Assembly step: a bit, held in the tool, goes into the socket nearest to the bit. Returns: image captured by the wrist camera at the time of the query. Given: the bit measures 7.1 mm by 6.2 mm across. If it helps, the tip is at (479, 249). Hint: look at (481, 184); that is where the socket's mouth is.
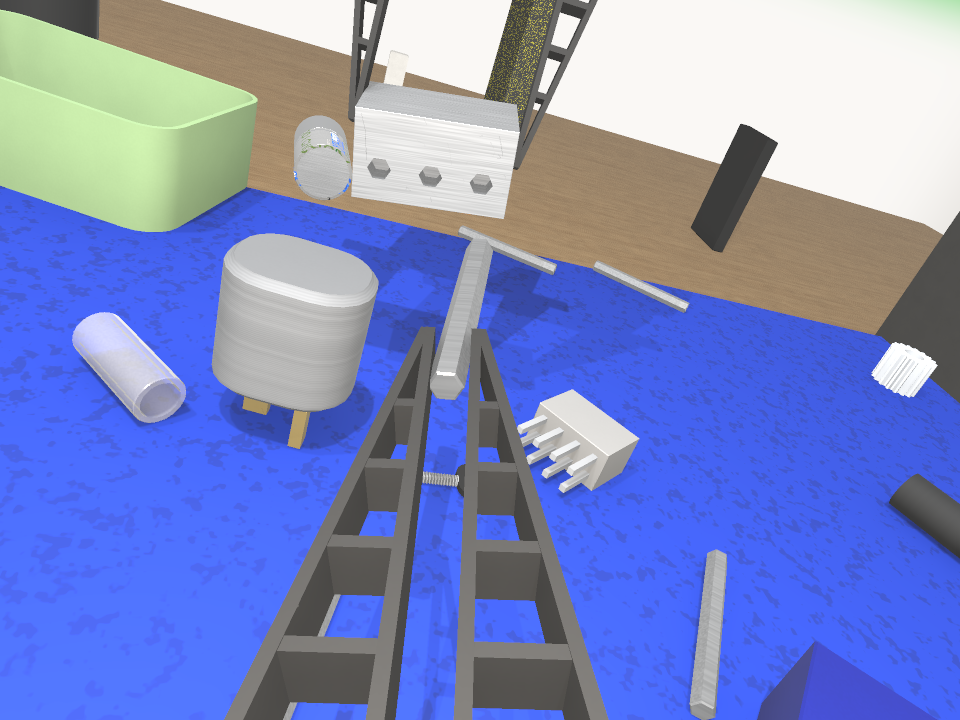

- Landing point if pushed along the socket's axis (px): (482, 172)
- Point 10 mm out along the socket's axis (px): (480, 195)
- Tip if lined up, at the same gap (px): (478, 263)
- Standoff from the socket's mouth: 56.9 mm
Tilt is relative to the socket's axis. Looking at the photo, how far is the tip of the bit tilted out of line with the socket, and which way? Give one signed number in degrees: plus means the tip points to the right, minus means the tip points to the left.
5°
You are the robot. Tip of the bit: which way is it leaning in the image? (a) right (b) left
a
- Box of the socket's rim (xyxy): [470, 173, 492, 194]
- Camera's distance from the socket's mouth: 23.7 cm
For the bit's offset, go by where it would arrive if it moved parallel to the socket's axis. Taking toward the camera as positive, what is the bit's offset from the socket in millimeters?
4.2 mm
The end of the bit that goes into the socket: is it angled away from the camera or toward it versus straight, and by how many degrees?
Away from the camera, 3°
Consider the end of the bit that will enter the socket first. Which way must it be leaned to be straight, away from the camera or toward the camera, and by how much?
Toward the camera, 3°
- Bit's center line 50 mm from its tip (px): (455, 348)
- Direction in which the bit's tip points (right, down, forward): [0.10, -0.54, 0.84]
